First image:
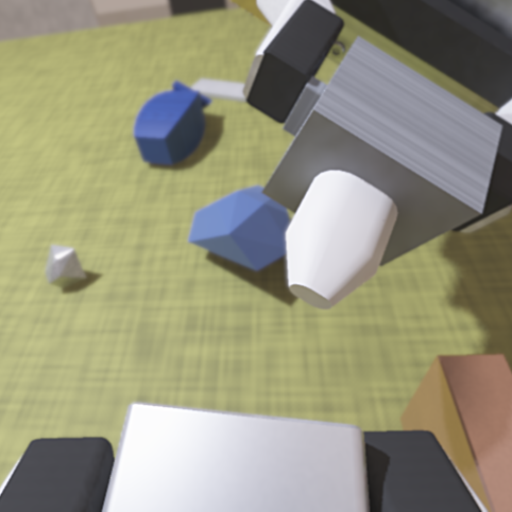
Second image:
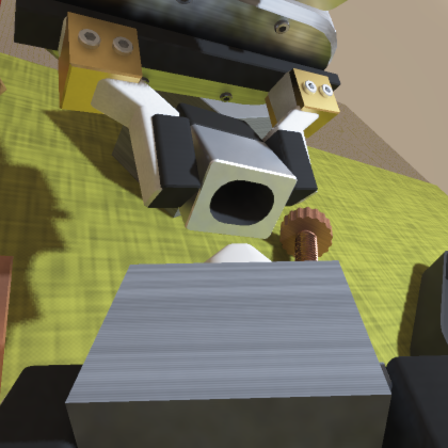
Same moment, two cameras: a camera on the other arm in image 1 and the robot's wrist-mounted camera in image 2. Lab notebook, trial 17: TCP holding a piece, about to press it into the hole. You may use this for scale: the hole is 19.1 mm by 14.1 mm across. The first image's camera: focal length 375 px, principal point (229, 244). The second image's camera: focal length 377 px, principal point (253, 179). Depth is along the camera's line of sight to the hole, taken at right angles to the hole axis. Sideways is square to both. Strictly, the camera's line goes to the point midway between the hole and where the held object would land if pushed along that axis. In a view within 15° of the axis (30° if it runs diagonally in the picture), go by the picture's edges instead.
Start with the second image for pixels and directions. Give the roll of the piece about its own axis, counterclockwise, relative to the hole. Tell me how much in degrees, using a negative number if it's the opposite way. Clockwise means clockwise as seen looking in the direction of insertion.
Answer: +23
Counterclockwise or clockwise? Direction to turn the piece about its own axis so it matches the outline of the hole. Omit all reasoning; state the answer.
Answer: Clockwise
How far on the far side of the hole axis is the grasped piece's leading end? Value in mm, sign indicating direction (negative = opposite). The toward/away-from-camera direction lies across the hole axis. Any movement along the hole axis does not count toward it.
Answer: -5
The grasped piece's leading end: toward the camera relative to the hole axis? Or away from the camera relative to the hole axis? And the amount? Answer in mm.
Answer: 5 mm toward
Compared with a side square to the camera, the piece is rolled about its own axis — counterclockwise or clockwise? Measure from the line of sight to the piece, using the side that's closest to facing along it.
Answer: Counterclockwise
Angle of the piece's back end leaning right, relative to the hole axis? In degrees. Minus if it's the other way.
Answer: -14
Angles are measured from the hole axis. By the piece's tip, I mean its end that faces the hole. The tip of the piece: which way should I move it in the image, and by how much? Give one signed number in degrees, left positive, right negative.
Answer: 14°
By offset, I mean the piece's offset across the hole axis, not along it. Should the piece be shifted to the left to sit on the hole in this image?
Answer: No
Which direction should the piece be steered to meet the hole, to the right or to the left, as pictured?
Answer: It should be steered to the right.
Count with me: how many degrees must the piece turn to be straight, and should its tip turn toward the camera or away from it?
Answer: 16 degrees, toward the camera.
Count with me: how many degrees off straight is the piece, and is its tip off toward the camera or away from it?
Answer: 16 degrees, away from the camera.
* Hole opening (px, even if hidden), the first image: (246, 427)
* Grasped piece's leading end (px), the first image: (310, 296)
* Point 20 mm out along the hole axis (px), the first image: (257, 295)
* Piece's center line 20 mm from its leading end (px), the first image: (349, 209)
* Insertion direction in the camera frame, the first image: [-0.11, 0.83, -0.55]
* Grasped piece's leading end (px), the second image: (238, 254)
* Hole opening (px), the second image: (243, 203)
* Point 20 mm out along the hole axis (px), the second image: (271, 251)
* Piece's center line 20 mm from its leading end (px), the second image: (237, 320)
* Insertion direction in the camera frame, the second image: [-0.35, -0.50, 0.79]
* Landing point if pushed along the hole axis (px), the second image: (213, 202)
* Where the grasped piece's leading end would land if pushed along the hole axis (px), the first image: (310, 436)
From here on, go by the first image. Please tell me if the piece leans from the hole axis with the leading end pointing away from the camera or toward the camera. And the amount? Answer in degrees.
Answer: 1 deg away
